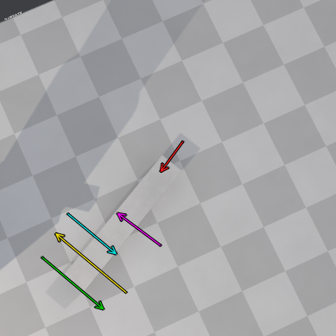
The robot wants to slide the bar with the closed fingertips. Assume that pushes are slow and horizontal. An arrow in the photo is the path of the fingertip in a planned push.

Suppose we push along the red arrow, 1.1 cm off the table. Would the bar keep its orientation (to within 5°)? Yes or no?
Yes
